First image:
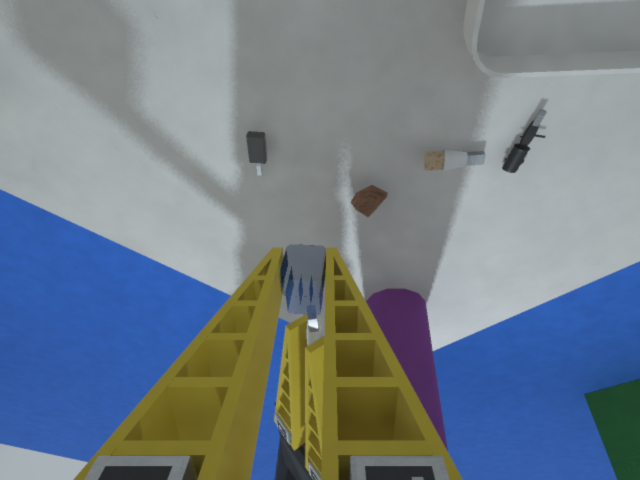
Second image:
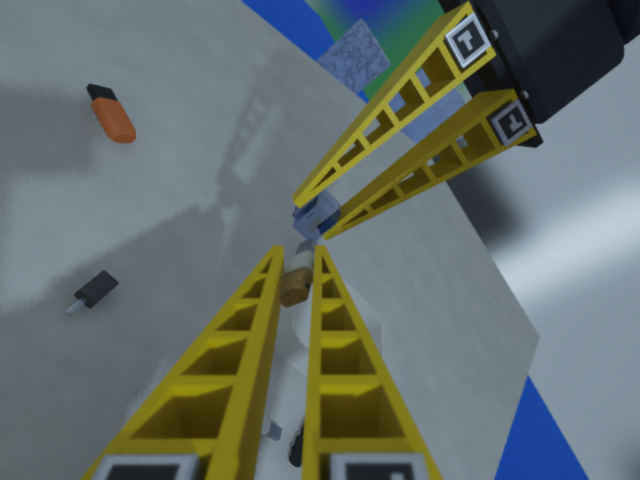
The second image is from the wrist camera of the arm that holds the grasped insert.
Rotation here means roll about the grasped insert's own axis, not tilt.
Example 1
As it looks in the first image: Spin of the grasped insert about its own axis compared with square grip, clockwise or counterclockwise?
clockwise

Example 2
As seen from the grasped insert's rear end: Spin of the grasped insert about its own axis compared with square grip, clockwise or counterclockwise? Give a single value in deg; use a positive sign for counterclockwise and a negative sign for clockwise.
31

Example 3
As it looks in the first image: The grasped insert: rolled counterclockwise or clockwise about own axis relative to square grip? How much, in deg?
clockwise, 31 degrees

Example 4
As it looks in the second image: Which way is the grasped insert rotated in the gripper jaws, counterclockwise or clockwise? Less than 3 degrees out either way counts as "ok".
counterclockwise
